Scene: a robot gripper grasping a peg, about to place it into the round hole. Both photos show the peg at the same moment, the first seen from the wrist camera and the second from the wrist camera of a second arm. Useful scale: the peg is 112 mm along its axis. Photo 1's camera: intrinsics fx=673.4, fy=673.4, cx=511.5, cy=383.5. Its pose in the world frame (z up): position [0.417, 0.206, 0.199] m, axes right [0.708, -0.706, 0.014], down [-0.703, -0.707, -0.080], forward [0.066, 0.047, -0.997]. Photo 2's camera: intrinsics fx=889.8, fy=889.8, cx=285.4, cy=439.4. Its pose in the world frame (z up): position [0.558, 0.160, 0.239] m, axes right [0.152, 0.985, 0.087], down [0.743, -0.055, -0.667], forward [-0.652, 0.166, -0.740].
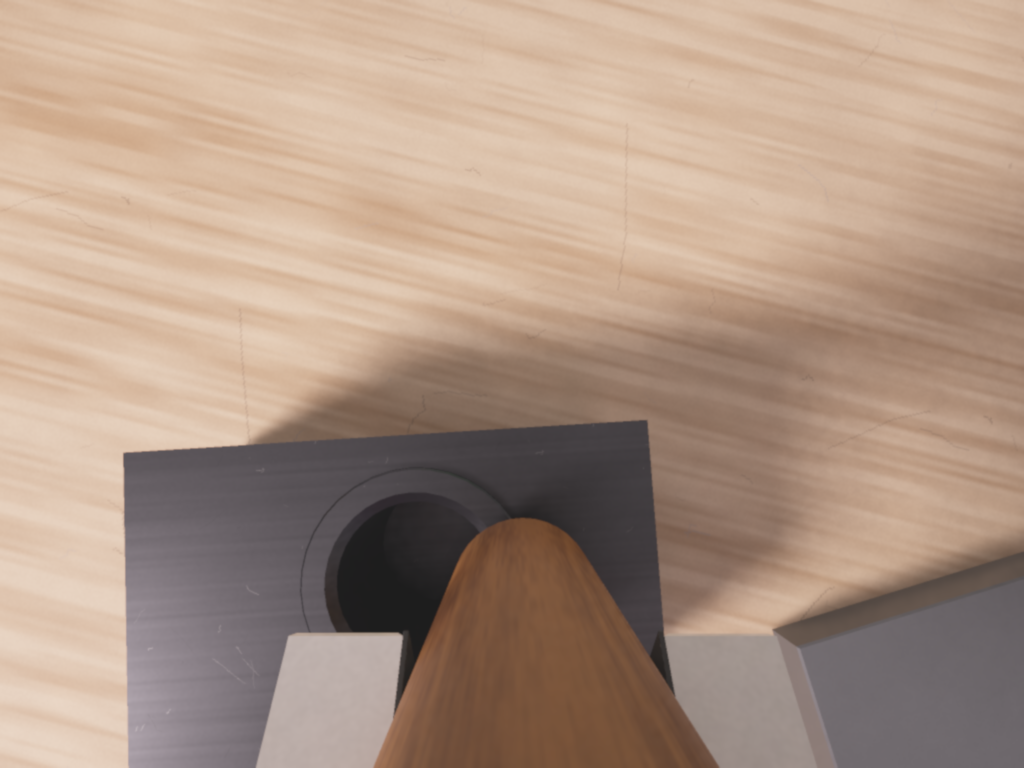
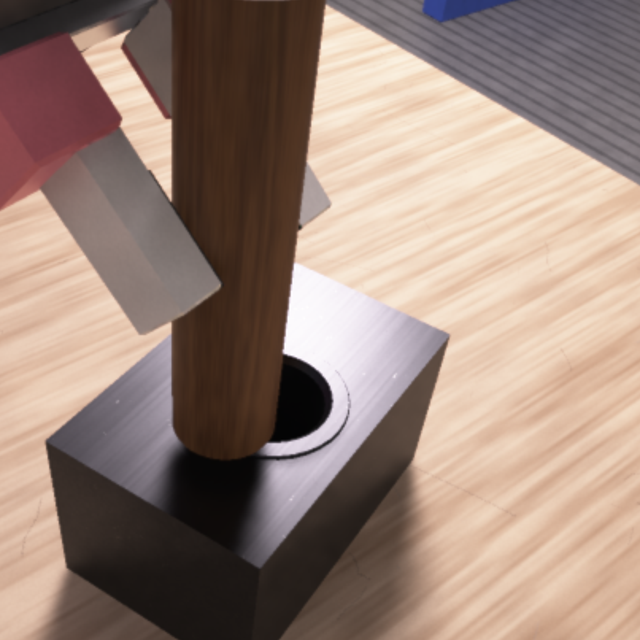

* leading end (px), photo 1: (523, 589)
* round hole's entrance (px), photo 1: (415, 584)
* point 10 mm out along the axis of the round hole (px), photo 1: (408, 595)
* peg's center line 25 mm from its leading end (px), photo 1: (526, 626)
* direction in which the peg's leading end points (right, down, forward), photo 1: [0.00, 0.08, 1.00]
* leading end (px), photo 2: (223, 421)
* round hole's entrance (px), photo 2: (269, 395)
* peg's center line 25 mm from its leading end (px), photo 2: (227, 349)
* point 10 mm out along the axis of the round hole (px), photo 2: (271, 369)
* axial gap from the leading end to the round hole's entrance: 0.007 m
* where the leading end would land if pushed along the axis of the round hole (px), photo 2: (222, 438)
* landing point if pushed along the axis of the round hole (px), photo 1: (522, 582)

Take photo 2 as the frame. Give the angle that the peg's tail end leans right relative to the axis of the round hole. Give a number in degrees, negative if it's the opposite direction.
0

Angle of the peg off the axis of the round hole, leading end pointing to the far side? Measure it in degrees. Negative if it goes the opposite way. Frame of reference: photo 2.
-1

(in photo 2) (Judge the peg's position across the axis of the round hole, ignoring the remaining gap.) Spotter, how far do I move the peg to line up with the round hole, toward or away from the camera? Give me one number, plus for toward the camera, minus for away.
-18 mm

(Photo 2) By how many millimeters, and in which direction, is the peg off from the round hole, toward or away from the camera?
18 mm toward the camera
